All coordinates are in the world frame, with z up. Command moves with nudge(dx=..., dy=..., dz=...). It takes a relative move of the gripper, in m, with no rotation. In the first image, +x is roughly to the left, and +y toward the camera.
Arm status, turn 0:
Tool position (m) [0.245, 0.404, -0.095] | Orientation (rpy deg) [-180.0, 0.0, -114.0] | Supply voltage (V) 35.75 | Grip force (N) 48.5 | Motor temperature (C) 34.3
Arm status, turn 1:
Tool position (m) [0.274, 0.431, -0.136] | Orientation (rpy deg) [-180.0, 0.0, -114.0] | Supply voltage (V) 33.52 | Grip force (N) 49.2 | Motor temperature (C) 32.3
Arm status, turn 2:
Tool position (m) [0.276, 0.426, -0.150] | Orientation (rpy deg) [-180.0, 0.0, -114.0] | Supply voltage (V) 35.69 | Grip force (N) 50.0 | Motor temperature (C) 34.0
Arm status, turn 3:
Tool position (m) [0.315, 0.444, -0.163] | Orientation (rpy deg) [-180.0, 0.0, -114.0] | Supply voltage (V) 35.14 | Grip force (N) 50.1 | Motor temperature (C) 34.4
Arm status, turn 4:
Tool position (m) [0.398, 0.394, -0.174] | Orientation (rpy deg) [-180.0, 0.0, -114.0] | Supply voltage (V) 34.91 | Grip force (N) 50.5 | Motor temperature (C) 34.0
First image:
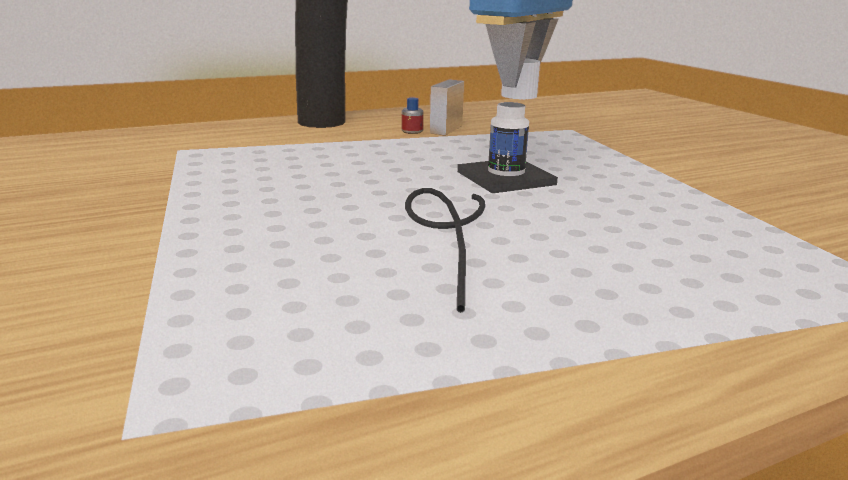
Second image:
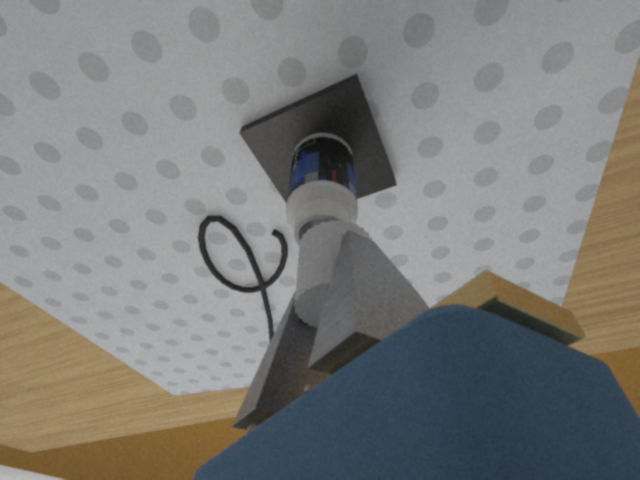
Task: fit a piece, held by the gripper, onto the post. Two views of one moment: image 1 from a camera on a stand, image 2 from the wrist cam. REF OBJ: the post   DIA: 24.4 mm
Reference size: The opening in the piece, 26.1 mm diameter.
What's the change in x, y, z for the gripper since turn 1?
[0.124, -0.037, -0.038]
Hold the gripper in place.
nudge(dx=0.000, dy=0.000, dz=0.000)
